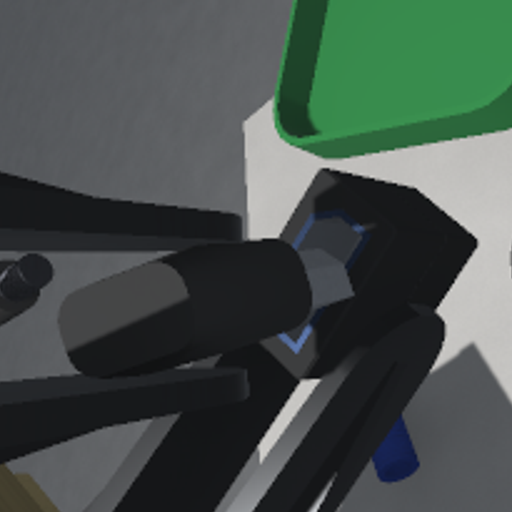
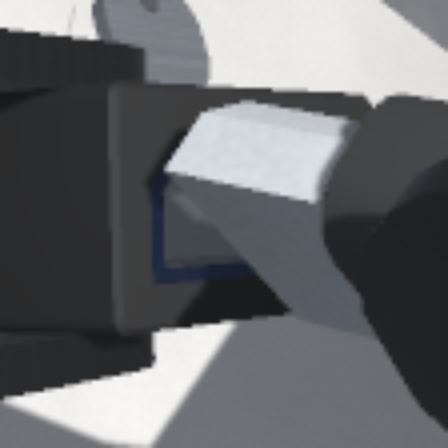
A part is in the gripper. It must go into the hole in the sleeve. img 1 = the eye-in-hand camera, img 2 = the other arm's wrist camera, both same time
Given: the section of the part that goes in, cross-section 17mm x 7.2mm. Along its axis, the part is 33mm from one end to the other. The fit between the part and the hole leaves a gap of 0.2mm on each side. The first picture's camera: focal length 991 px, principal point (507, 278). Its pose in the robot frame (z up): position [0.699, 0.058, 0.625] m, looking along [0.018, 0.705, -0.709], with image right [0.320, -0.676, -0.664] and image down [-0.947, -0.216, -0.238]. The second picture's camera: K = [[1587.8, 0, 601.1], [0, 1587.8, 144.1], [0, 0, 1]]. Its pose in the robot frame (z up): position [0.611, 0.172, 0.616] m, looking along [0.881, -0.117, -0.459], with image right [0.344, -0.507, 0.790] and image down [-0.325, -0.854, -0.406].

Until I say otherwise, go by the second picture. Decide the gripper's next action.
Tilt the part's rear end 11.2° up in the image, pivoting on its tip. Turn it 36.5° counterclockwise, as seen from its rear end. Shift the part 0.24 cm away from the camera. Then guide it straight in.
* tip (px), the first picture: (290, 288)
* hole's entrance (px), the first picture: (310, 274)
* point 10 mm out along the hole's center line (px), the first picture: (260, 271)
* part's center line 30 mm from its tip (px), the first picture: (146, 316)
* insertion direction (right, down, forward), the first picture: [0.43, 0.03, 0.90]
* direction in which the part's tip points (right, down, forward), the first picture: [0.28, -0.09, 0.96]
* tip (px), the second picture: (261, 202)
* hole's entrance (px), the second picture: (260, 202)
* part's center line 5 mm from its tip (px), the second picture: (322, 215)
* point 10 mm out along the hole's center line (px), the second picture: (382, 198)
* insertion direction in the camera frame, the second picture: [-0.87, 0.05, 0.50]
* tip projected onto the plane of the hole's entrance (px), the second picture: (234, 203)
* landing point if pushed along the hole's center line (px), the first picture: (301, 288)
